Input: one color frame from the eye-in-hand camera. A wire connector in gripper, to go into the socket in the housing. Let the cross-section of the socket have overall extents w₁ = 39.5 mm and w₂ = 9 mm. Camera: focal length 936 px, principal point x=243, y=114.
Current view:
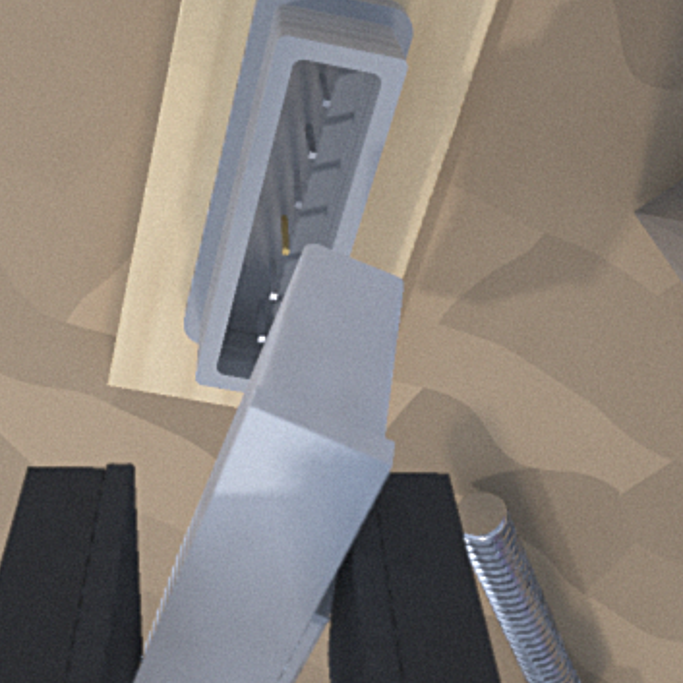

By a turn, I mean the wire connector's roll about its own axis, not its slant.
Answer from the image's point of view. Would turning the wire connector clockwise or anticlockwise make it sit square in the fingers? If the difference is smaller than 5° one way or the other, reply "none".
Anticlockwise
